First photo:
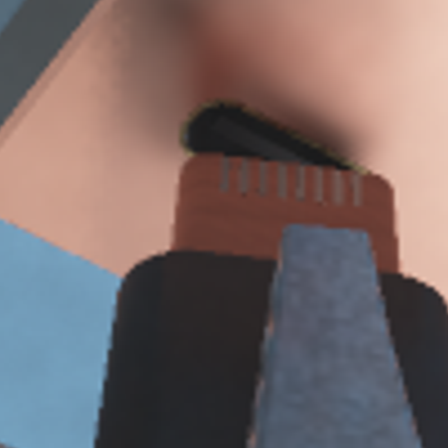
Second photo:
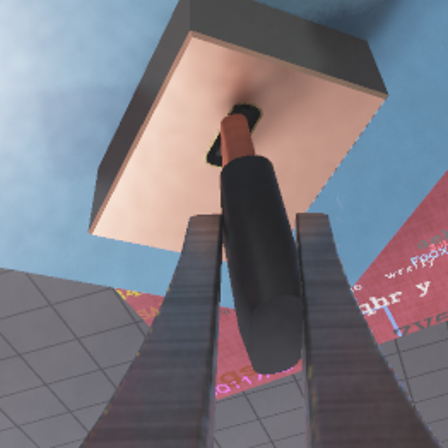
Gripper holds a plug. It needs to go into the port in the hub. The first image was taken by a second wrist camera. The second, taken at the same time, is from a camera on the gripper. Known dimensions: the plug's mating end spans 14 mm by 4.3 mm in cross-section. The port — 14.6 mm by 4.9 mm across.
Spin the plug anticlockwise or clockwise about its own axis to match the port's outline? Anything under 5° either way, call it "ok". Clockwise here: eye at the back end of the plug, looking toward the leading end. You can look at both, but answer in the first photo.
clockwise
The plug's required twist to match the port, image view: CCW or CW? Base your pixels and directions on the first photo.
CW
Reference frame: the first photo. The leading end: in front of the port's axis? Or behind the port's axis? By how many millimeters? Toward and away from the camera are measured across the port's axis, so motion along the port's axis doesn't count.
0 mm
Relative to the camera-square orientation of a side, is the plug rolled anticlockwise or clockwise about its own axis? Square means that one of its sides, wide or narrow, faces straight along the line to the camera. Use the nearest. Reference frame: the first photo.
clockwise
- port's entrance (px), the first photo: (286, 167)
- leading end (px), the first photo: (286, 189)
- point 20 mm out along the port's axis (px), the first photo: (283, 412)
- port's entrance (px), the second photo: (232, 136)
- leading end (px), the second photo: (234, 145)
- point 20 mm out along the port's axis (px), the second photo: (241, 236)
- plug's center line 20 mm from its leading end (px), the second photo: (256, 245)
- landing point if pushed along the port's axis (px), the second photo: (233, 136)
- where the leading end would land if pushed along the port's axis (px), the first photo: (286, 166)
